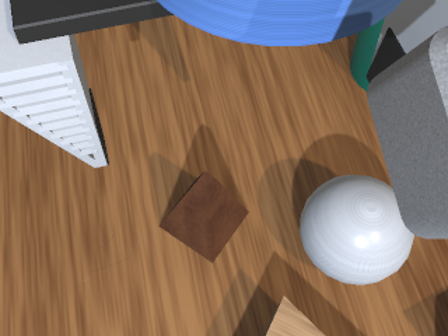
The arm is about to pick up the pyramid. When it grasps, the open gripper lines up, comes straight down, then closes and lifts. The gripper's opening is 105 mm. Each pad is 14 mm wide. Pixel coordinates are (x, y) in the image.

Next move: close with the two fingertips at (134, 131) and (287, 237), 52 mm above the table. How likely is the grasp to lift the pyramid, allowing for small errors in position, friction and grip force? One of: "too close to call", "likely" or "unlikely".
likely
